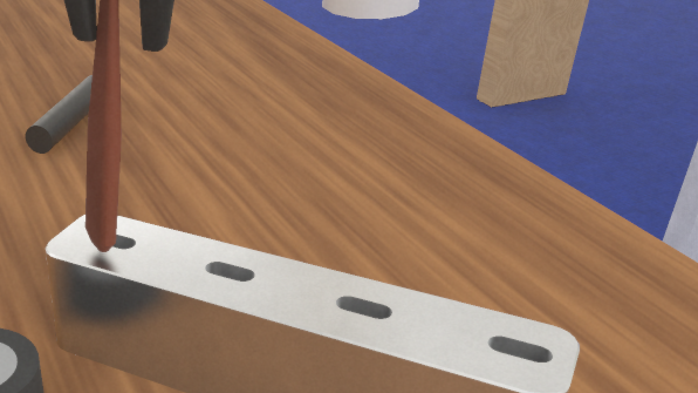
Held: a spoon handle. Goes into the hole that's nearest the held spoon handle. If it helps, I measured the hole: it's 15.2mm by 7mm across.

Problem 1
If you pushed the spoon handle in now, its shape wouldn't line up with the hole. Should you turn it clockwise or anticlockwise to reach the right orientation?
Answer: Turn it anticlockwise.

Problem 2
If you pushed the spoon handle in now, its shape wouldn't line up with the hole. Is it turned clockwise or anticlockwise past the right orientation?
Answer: It's turned clockwise past it.

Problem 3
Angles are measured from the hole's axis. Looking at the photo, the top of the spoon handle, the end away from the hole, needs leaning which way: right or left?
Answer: left

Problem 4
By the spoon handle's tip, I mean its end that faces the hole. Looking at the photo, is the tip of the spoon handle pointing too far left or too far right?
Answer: It's pointing too far left.

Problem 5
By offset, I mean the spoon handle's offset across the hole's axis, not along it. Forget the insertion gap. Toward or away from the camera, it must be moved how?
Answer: Away from the camera

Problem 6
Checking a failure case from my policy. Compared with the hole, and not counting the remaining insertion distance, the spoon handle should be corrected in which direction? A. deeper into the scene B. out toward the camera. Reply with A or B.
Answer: A

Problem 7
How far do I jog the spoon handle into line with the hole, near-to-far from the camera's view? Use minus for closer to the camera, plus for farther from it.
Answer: +6.3 mm

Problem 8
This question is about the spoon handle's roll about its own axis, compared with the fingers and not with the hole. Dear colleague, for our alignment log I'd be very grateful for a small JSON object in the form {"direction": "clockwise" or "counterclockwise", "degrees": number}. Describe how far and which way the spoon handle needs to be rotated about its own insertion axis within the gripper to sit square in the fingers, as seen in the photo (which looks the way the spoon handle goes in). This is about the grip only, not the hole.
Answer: {"direction": "counterclockwise", "degrees": 31}

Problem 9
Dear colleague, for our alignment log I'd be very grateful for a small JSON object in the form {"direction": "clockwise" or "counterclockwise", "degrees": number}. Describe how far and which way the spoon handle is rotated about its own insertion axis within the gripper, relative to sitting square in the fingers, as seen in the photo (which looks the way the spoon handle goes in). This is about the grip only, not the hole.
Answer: {"direction": "clockwise", "degrees": 31}

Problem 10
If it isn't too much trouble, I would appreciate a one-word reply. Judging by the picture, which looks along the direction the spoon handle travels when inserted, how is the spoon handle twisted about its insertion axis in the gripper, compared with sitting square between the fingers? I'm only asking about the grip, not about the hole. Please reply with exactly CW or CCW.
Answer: CW

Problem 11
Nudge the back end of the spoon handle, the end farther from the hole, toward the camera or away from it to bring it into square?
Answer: Away from it

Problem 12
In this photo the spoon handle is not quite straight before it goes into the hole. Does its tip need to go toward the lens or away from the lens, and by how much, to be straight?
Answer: Toward the lens, 4°

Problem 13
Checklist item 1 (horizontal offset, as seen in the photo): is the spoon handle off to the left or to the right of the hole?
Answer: Left
